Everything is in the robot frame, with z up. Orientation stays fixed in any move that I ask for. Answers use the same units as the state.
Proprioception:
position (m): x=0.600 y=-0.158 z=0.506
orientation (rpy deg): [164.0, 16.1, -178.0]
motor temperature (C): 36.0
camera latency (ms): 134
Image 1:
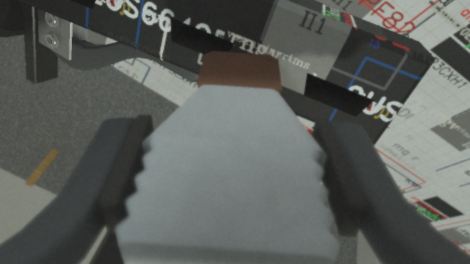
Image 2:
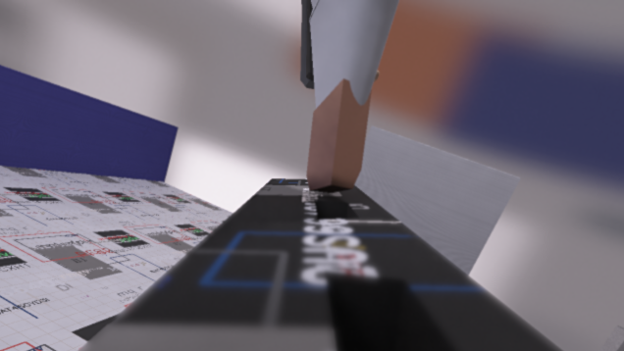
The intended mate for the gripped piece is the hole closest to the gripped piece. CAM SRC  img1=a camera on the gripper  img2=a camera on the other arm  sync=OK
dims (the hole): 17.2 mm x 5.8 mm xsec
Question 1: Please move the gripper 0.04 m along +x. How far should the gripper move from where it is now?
x=0.040 y=0.000 z=0.000
